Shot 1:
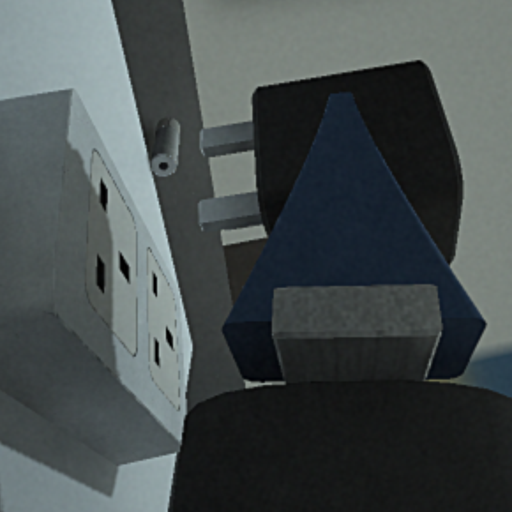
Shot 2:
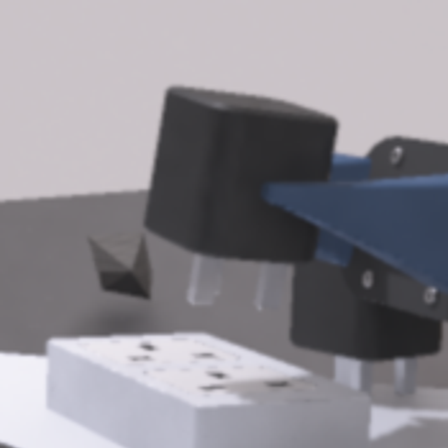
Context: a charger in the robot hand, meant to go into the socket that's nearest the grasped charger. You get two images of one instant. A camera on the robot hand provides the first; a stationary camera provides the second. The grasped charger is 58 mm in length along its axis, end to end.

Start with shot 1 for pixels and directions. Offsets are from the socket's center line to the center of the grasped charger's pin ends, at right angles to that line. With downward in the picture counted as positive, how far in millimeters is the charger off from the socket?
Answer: -8.4 mm

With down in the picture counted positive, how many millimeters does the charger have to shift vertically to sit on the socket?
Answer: 8.4 mm

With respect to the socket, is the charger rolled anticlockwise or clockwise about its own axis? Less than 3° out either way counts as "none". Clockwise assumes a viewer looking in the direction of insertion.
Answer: none

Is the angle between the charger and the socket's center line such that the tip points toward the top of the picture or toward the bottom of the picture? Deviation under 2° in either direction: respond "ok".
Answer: ok

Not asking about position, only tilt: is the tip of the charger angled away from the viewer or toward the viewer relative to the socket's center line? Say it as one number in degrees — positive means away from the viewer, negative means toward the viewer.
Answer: 7

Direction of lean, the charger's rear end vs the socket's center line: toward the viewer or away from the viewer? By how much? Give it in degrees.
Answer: 7° toward
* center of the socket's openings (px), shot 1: (115, 253)
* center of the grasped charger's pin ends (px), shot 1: (212, 200)
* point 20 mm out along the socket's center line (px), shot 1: (196, 237)
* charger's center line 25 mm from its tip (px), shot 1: (309, 185)
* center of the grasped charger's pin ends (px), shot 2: (218, 297)
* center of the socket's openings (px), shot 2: (230, 379)
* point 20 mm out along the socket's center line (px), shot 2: (233, 312)
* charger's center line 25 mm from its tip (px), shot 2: (233, 213)
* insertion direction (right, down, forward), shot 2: [-0.04, 0.99, 0.11]
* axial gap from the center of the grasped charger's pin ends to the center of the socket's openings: 0.0253 m
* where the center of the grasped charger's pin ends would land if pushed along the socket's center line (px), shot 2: (214, 383)
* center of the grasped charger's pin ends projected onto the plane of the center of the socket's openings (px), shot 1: (110, 219)

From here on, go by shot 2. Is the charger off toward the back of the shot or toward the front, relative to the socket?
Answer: Toward the front

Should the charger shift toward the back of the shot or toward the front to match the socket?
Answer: Toward the back
